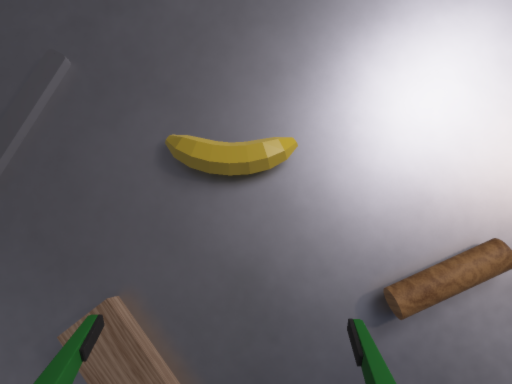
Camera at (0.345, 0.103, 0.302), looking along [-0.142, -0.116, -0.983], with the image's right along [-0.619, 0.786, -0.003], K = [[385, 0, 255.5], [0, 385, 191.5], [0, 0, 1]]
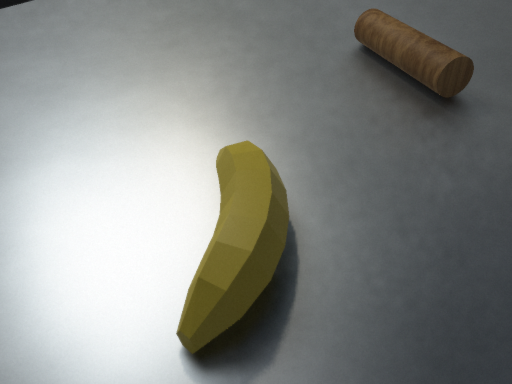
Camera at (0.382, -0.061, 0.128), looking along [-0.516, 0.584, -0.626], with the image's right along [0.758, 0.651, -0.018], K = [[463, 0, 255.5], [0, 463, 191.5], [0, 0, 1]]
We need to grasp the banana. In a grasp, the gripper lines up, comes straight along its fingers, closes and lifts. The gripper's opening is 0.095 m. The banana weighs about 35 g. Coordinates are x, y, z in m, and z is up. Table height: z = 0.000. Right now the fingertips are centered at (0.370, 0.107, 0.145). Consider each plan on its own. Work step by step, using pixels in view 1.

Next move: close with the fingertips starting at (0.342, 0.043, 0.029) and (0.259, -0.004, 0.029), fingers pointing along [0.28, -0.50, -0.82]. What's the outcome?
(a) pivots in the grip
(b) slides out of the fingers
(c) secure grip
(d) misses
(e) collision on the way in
Open fingertips: (193, 207) and (217, 85)
Their height above the table: 0.029 m
Way in: clear.
Between the pads: nothing. They close 0.005 m short of it.
Answer: d

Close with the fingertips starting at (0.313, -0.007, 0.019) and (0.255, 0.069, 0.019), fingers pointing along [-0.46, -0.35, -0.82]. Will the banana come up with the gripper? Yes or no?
Open fingertips: (170, 140) and (294, 142)
Their height above the table: 0.019 m
Way in: clear.
The fingers overlap it by 0.007 m from their tips.
They meet a corner or a slope.
That's too steep for friction to hold.
Answer: No

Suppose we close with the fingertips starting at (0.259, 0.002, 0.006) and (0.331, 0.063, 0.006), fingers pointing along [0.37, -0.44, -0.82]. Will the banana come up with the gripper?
Open fingertips: (225, 102) and (227, 217)
Their height above the table: 0.006 m
Way in: clear.
The fingers overlap it by 0.023 m from their tips.
Width at the pads: 0.026 m
Once gripped, the pads press on it head-on.
Weight: about 35 g
Center of mass: (230, 154)
The pads can hold that.
Answer: Yes

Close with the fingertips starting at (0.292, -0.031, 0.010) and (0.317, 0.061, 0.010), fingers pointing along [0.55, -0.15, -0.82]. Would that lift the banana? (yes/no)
Open fingertips: (167, 106) and (235, 200)
Their height above the table: 0.010 m
Way in: clear.
The fingers overlap it by 0.017 m from their tips.
They meet a corner or a slope.
That's too steep for friction to hold.
Answer: no

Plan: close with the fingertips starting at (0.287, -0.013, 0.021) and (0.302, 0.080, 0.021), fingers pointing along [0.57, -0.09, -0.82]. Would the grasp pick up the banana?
Open fingertips: (185, 109) and (269, 198)
Their height above the table: 0.021 m
Way in: clear.
The fingers overlap it by 0.005 m from their tips.
They meet a corner or a slope.
That's too steep for friction to hold.
Answer: No

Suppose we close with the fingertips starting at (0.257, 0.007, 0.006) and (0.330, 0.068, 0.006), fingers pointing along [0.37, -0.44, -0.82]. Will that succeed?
Open fingertips: (231, 103) and (233, 219)
Their height above the table: 0.006 m
Way in: clear.
The fingers overlap it by 0.022 m from their tips.
Width at the pads: 0.026 m
Once gripped, the pads press on it head-on.
Weight: about 35 g
Center of mass: (230, 154)
The pads can hold that.
Answer: Yes.
